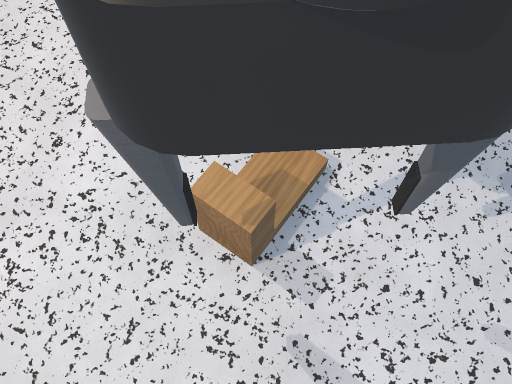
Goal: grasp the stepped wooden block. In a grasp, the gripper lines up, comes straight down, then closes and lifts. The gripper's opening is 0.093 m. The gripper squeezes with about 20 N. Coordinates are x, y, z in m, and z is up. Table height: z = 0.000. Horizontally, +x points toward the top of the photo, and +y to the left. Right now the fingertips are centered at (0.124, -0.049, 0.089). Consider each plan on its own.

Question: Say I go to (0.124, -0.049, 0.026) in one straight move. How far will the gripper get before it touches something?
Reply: All the way

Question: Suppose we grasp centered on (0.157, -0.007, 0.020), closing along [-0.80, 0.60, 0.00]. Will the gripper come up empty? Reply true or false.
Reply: false

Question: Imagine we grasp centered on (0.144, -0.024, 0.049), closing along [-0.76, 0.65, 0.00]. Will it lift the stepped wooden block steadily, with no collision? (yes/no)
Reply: yes

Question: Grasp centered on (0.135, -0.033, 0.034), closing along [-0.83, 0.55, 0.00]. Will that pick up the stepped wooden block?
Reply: Yes.

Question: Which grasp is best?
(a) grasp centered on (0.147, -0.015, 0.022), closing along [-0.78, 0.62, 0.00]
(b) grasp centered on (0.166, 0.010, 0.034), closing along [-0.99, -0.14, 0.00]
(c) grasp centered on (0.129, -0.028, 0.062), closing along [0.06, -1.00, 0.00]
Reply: (a)

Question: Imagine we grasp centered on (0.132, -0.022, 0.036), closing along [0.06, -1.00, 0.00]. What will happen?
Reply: It slips out as the fingers close.

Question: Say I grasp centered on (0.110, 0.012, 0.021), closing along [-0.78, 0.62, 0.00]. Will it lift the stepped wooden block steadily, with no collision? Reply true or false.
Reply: false

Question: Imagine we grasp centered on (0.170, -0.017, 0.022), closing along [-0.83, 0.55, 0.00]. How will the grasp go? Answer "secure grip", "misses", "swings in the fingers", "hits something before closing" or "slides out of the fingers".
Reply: secure grip

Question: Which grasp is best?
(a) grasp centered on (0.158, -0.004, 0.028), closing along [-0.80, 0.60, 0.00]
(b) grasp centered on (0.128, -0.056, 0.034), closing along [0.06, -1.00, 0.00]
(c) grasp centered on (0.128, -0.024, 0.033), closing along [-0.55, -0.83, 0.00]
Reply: (a)
